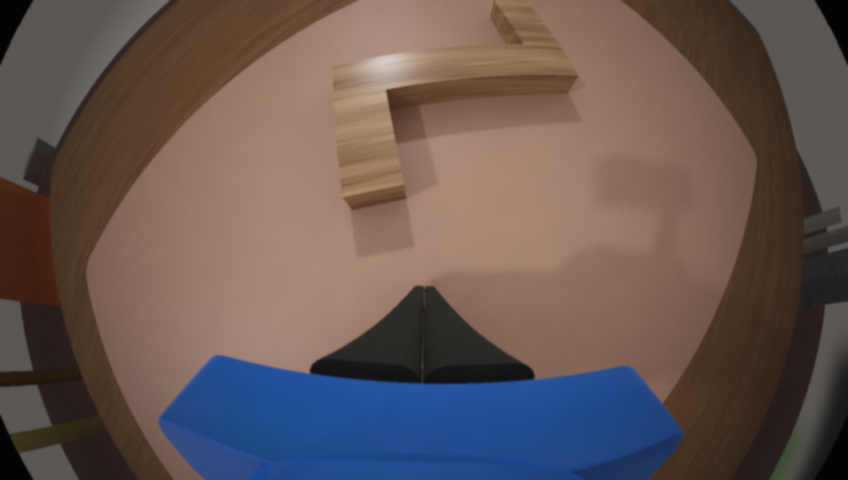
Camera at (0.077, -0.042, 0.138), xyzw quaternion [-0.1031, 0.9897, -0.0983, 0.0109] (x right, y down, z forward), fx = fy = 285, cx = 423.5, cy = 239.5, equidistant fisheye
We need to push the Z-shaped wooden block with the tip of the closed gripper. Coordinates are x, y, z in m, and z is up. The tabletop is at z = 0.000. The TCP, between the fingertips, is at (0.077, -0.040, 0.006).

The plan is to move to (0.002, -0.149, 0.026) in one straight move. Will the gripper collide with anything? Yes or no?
No

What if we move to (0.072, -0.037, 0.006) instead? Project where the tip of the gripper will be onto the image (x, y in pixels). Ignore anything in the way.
(433, 309)

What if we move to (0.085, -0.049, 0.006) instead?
(412, 276)
